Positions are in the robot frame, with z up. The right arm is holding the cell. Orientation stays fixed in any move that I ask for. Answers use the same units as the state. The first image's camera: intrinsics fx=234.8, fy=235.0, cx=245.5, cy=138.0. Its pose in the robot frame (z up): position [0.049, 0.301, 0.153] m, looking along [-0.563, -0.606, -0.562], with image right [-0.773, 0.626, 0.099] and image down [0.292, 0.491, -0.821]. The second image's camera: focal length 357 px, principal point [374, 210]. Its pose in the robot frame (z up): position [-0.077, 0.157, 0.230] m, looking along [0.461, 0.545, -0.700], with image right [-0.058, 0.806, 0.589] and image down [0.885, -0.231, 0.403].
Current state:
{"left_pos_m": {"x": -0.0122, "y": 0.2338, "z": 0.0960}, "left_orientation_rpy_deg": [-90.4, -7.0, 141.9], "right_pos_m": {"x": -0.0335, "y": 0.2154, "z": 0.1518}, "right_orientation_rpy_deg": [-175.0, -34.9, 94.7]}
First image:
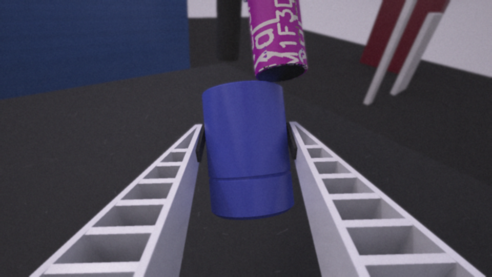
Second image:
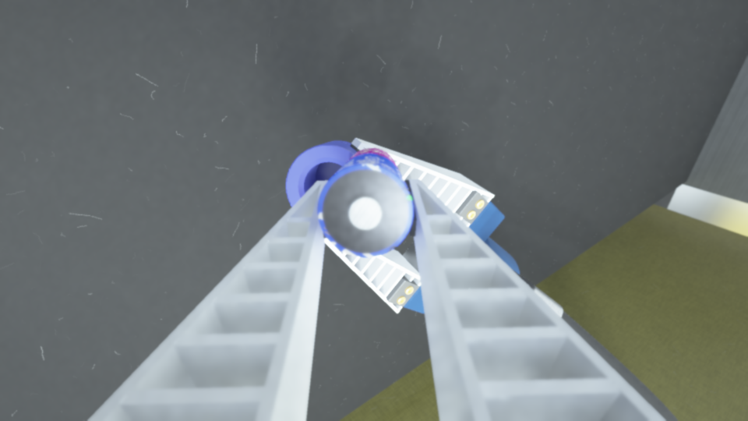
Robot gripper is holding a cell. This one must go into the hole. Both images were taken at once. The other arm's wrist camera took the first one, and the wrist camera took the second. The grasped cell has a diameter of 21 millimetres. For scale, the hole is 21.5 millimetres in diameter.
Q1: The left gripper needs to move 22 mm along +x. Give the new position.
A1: {"x": 0.0098, "y": 0.2338, "z": 0.0960}
